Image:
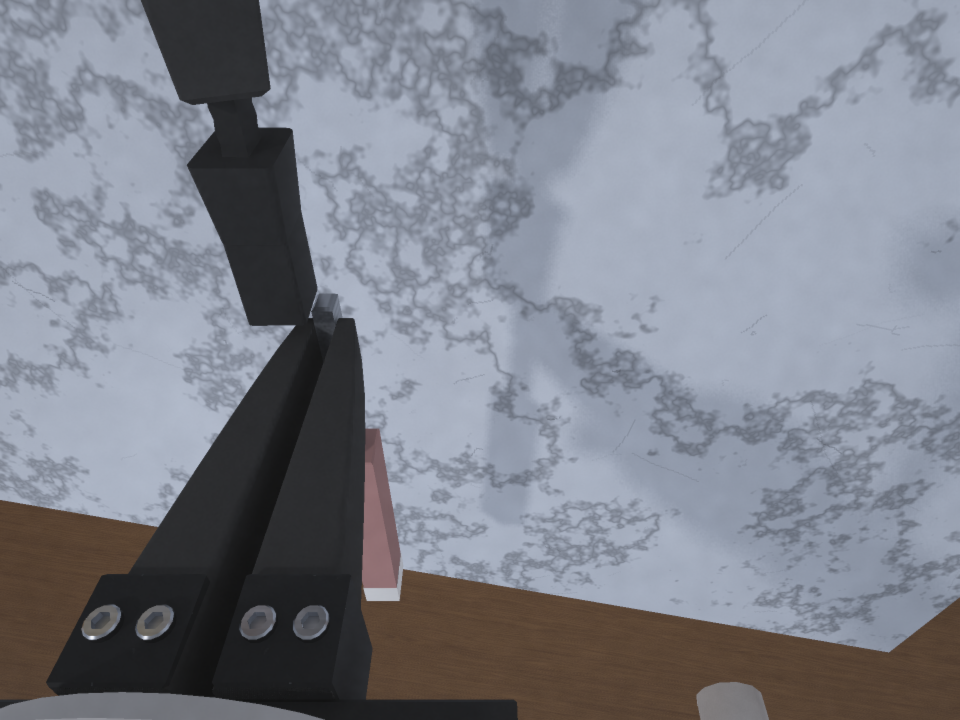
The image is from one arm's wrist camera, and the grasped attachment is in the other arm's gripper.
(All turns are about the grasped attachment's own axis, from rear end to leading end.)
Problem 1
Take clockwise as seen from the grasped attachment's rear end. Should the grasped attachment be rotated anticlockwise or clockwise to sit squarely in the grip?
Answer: Anticlockwise
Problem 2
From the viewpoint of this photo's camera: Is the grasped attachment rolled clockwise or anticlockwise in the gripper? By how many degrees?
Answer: 24° clockwise
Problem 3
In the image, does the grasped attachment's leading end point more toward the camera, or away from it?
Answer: Away
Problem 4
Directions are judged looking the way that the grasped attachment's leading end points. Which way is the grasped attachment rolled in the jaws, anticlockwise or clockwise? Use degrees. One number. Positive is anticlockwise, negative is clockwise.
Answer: -24
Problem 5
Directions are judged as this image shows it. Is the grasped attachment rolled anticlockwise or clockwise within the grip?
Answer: Clockwise
